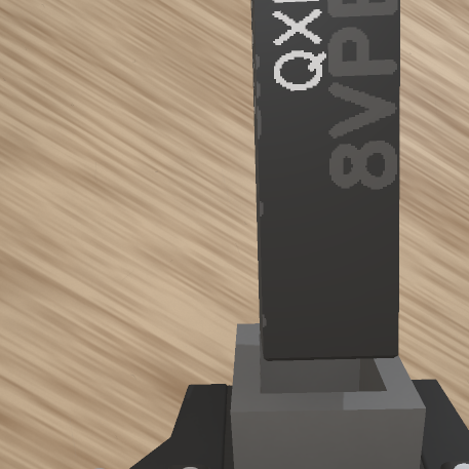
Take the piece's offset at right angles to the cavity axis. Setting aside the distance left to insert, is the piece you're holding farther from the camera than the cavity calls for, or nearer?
Nearer
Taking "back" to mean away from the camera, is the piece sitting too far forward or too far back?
too far forward
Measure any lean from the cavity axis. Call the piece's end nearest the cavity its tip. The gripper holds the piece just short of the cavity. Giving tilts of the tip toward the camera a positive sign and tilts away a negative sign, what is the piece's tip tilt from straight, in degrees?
+15°
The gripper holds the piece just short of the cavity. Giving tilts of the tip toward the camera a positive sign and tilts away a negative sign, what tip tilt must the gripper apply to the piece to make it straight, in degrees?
-15°
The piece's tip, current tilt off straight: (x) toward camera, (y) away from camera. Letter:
x
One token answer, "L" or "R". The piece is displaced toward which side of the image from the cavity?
R
